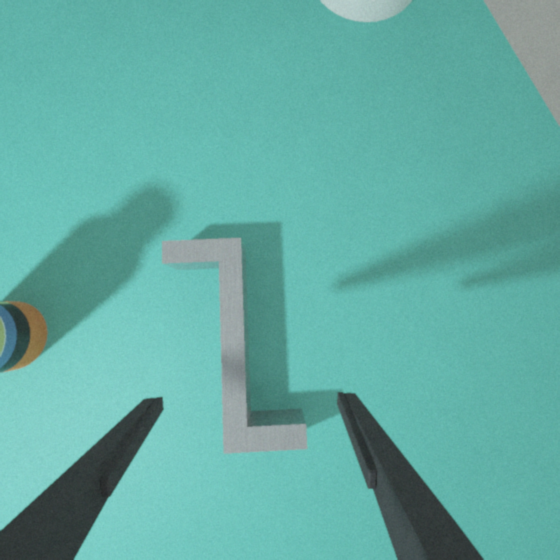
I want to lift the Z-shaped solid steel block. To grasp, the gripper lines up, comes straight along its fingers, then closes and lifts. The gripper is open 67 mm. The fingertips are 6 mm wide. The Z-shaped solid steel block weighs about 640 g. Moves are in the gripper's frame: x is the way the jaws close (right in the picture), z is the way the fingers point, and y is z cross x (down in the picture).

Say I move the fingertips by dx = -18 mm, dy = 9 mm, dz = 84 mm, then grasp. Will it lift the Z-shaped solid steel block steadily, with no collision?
Yes.

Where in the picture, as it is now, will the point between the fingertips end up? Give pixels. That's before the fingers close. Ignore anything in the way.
(232, 345)

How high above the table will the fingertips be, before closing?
12 mm
